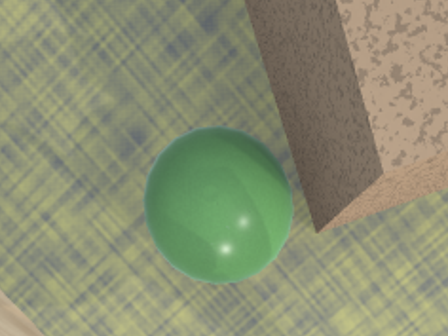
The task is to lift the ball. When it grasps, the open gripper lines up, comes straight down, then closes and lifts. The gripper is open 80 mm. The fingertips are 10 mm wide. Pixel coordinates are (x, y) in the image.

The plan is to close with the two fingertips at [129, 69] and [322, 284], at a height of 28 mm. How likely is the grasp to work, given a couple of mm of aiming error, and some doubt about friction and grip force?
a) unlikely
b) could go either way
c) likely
b
